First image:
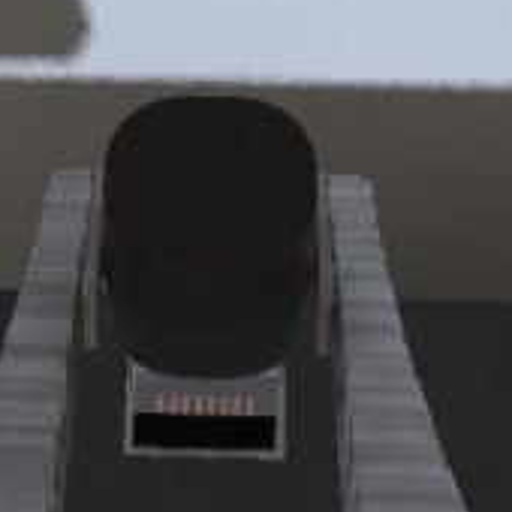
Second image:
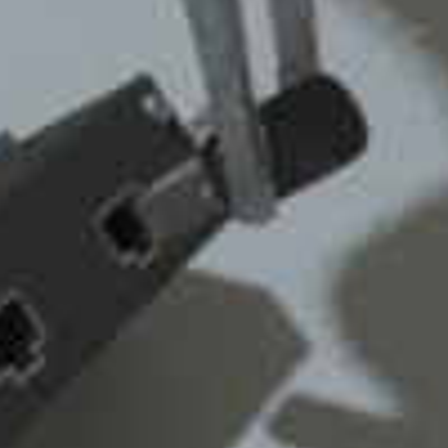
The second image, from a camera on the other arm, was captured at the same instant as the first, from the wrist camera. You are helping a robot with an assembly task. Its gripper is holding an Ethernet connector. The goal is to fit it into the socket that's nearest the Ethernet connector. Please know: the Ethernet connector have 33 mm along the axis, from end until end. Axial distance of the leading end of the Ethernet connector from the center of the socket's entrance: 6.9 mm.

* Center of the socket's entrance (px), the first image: (204, 410)
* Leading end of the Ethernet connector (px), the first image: (205, 376)
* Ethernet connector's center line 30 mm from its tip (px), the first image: (209, 203)
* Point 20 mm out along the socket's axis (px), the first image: (206, 302)
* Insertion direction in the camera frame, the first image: [0.01, 0.52, 0.85]
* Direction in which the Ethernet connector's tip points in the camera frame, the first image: [0.01, 0.49, 0.87]
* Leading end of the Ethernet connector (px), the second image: (160, 208)
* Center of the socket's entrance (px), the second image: (128, 223)
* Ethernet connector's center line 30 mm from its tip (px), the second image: (315, 127)
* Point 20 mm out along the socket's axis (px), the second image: (227, 177)
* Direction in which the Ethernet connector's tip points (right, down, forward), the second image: [-0.56, 0.42, 0.71]
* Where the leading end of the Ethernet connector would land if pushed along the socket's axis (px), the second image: (128, 223)
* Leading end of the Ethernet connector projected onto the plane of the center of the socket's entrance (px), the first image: (204, 410)

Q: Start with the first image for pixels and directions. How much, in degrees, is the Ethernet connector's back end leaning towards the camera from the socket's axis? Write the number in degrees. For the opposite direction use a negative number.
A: 2
